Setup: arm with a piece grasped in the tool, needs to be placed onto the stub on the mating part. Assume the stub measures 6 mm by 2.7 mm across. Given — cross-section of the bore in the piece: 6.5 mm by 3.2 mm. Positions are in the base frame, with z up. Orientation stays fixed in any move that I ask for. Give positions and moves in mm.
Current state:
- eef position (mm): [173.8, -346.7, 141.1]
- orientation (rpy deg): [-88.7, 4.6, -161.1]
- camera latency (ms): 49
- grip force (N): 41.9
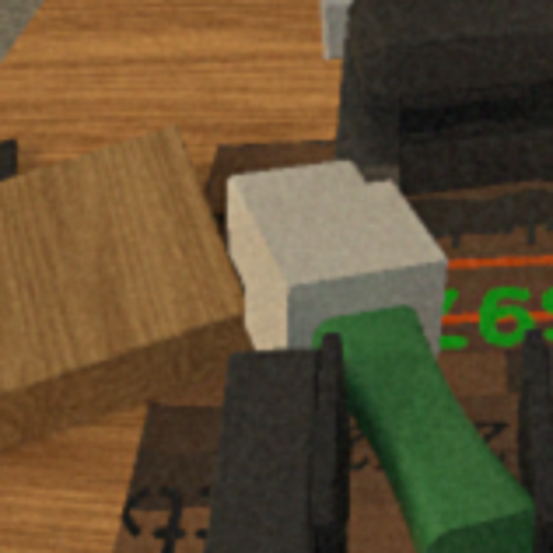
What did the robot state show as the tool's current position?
[173.8, -346.7, 141.1]

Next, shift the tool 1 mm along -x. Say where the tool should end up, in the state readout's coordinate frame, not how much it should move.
[172.8, -346.7, 141.1]
